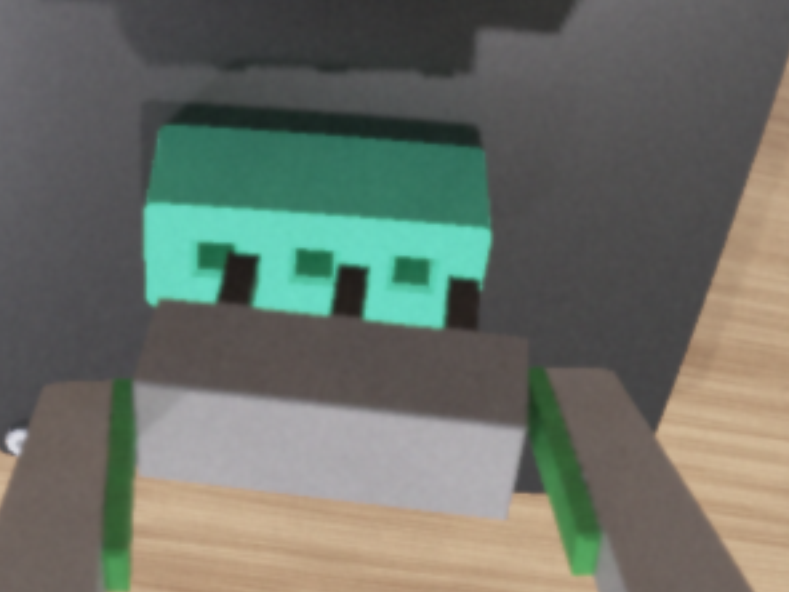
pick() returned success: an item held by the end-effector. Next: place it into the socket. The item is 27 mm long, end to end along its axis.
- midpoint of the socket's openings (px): (314, 267)
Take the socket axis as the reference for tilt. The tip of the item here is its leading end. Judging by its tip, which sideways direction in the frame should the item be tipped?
Left
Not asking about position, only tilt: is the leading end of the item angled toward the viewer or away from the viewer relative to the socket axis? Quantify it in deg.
away, 5°
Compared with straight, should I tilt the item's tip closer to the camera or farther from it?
Closer to the camera.
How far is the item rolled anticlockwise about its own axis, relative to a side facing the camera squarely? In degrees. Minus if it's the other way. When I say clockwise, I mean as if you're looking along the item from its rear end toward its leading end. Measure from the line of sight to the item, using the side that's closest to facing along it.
4
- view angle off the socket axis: 44°
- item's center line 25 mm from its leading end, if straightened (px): (347, 454)
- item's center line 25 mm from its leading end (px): (327, 437)
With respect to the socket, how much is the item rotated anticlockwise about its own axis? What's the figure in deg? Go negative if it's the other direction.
2
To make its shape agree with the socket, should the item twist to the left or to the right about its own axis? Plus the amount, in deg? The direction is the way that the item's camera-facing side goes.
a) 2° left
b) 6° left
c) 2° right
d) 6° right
c
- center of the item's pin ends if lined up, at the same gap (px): (309, 350)
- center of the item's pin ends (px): (353, 276)
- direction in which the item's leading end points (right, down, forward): [0.15, -0.72, 0.68]
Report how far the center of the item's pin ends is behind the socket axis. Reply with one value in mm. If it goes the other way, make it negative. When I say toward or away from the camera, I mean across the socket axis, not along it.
-12
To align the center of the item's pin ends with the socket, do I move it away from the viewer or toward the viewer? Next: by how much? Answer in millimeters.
away, 12 mm
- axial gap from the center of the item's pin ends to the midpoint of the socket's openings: 14 mm
